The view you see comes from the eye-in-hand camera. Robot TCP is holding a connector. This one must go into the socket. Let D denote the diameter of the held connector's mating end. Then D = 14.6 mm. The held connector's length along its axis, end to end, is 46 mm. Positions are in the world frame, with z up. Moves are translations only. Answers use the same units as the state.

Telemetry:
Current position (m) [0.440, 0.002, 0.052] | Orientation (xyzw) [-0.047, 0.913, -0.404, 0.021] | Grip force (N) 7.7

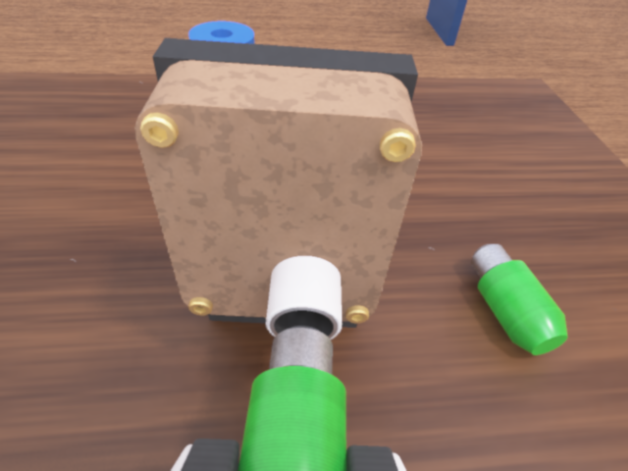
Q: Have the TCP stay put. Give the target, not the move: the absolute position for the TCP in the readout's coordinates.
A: [0.440, 0.002, 0.052]
